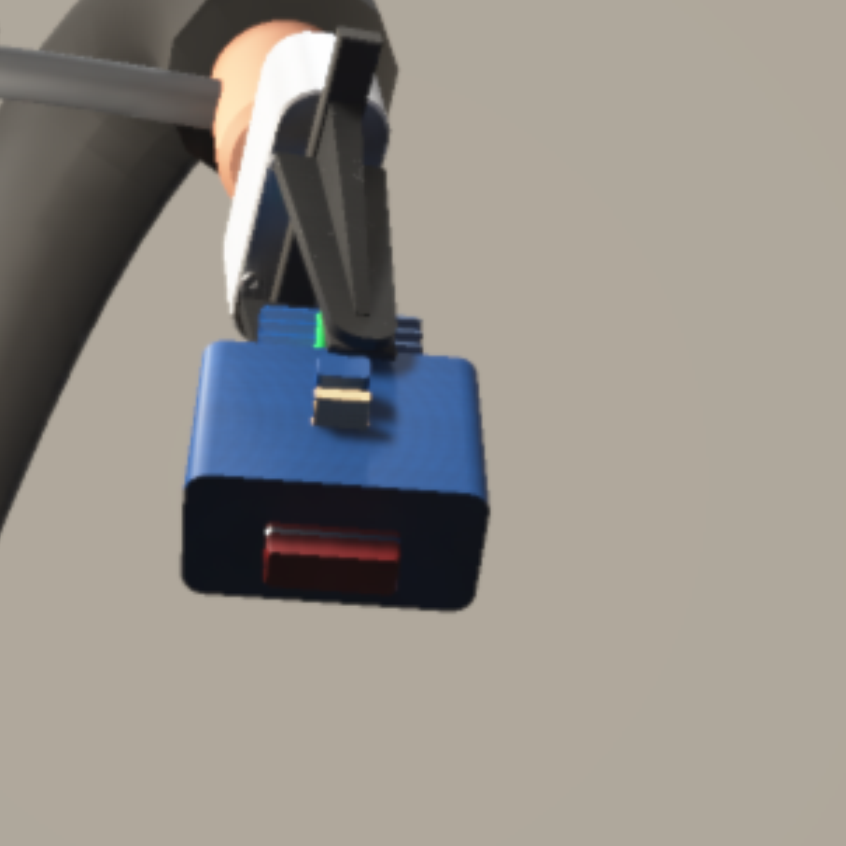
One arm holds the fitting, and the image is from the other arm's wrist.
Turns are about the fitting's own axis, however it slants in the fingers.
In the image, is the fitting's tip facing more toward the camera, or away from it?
Toward

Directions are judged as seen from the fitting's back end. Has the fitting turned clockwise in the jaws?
Yes
